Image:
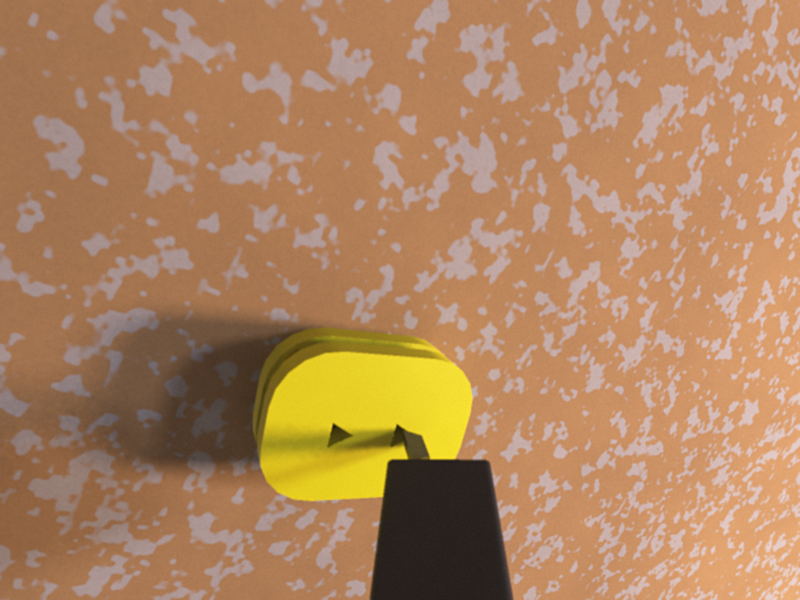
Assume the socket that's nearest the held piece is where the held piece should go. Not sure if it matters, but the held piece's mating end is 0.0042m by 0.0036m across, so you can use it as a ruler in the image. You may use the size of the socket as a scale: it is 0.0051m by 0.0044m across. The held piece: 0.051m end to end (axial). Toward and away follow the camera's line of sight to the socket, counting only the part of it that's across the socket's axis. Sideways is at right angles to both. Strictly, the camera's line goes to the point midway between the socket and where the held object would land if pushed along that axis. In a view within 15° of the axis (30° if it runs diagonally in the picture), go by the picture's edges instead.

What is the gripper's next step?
Tilt the held piece's back end 11° to the right, pivoting on its leading end. Turn it 19° clockwise, as seen from its back end. Shift the held piece 1.3 mm to the left and 1.2 mm nearer to the camera. Then push it straight in.
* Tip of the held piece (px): (409, 437)
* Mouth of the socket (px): (400, 435)
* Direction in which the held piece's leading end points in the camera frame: [-0.20, -0.38, 0.91]

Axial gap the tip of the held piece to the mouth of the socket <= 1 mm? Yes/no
Yes
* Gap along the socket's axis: 0.5 mm
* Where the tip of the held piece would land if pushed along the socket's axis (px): (408, 435)
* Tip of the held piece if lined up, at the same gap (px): (401, 437)
